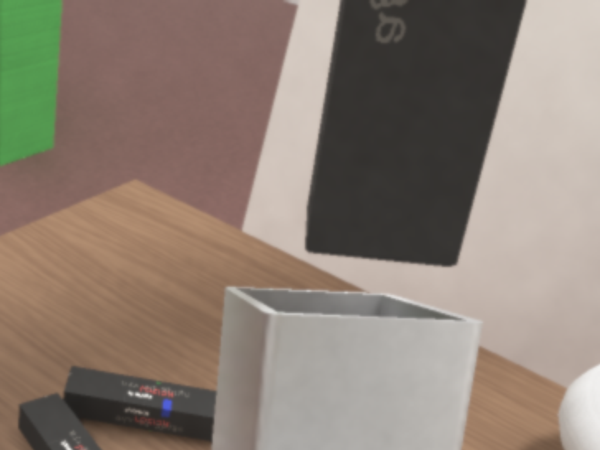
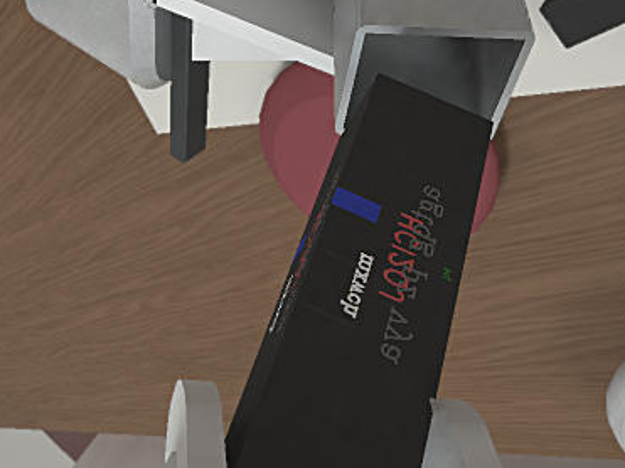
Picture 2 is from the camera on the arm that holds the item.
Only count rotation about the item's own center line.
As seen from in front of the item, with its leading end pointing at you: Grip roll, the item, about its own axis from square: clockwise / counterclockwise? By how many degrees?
counterclockwise, 6 degrees
